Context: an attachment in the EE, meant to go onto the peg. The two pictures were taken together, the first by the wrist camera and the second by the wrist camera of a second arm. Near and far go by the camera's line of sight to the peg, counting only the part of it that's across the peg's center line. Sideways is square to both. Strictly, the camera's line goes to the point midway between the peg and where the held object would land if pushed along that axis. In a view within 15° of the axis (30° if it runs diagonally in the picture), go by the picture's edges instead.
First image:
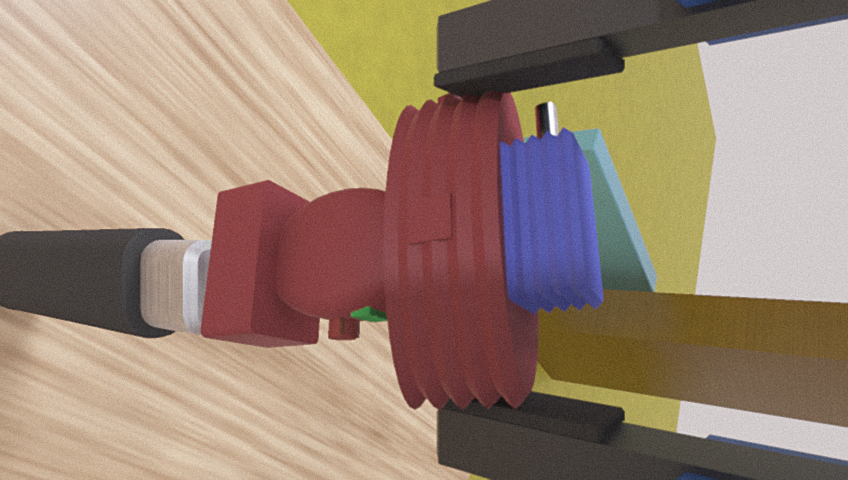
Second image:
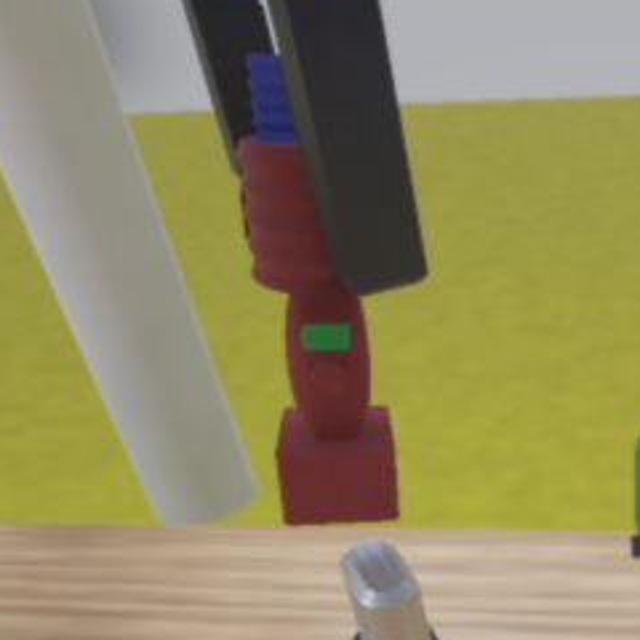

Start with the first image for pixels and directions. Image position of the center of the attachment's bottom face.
(244, 271)
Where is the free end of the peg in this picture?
(212, 287)
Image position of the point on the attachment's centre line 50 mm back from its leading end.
(483, 234)
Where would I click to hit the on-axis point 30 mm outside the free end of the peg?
(306, 296)
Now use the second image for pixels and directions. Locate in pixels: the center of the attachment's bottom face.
(342, 494)
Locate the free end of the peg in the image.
(375, 565)
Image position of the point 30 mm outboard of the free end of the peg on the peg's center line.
(336, 418)
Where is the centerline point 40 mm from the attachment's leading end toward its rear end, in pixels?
(320, 252)
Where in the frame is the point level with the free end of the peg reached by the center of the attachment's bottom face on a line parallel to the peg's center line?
(360, 557)
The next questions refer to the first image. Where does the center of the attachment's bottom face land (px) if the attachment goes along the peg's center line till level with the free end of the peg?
(205, 269)
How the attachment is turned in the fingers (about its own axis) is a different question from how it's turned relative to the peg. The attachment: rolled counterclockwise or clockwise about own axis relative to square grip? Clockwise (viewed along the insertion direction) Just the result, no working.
clockwise
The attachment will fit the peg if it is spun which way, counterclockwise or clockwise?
counterclockwise
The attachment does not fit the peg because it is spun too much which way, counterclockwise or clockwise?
clockwise
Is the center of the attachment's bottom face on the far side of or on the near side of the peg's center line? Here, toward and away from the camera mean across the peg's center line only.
near side
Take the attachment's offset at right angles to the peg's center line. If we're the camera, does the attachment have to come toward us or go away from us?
away from us
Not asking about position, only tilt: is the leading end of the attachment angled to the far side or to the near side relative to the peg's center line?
near side
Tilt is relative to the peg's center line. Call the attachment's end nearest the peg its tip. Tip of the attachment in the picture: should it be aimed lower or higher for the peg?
higher
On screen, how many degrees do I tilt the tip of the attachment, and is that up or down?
9°, up
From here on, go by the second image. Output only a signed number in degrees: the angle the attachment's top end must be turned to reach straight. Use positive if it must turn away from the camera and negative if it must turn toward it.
-10
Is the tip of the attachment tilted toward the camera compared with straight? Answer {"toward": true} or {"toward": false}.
{"toward": true}
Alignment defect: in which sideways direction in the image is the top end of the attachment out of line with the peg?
Right
